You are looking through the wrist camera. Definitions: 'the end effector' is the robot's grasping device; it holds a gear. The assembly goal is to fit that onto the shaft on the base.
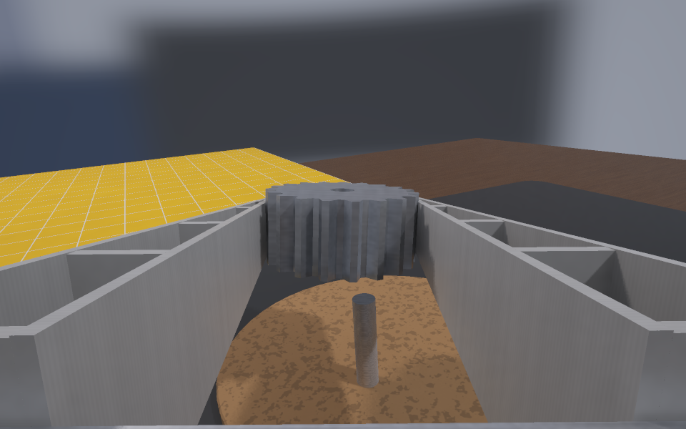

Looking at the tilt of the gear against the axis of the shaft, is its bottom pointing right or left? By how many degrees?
left, 5°

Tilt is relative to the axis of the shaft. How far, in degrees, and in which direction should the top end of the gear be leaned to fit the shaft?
5° to the left

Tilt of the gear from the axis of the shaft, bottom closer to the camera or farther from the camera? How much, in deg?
closer, 7°

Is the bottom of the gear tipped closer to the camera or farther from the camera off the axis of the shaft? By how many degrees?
closer, 7°

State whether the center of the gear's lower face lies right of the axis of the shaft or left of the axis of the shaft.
left

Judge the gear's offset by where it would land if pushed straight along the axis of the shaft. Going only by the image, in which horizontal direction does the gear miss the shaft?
Leftward

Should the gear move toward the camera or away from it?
toward

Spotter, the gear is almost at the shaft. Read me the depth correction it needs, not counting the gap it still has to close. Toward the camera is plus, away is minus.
+6.1 mm

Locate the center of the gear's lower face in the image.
[340, 257]

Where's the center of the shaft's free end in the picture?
[363, 298]

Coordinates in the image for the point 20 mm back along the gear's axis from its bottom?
[341, 201]

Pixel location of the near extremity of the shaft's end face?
[364, 304]

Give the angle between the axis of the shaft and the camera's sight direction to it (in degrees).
61°

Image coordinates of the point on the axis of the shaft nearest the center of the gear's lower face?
[361, 262]

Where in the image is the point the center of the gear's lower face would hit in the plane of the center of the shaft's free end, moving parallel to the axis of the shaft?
[342, 291]
